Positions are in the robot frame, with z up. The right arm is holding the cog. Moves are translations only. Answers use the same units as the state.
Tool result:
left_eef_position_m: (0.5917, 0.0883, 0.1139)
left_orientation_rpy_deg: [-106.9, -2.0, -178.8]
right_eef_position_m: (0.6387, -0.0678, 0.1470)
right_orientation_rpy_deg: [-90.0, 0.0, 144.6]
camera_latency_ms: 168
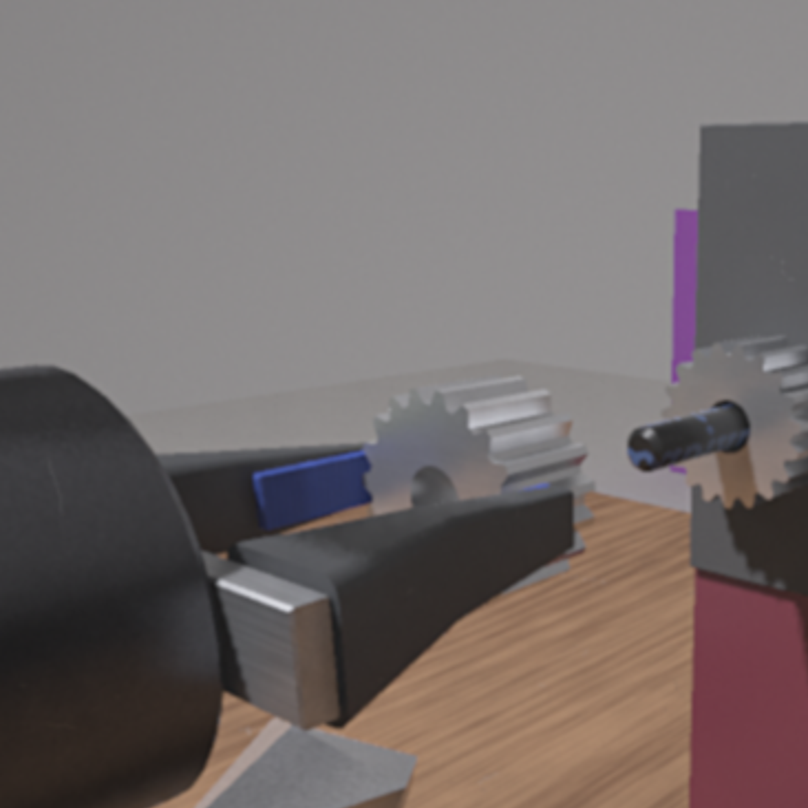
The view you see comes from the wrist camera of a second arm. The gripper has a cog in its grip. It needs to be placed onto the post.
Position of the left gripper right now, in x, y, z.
(0.5917, 0.0883, 0.1139)

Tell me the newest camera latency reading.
168 ms
